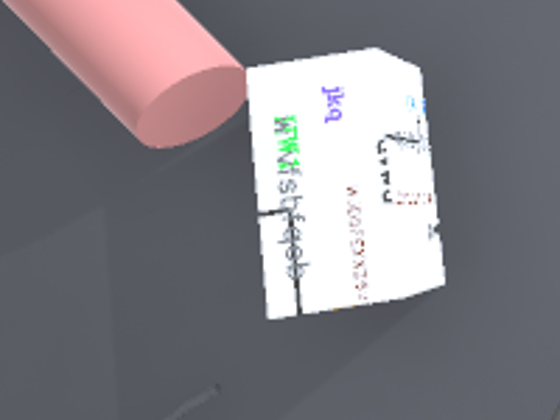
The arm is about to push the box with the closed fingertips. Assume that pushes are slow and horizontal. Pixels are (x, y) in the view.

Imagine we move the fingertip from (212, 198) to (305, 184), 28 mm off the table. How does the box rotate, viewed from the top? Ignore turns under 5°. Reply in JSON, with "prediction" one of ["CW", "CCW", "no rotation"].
{"prediction": "no rotation"}
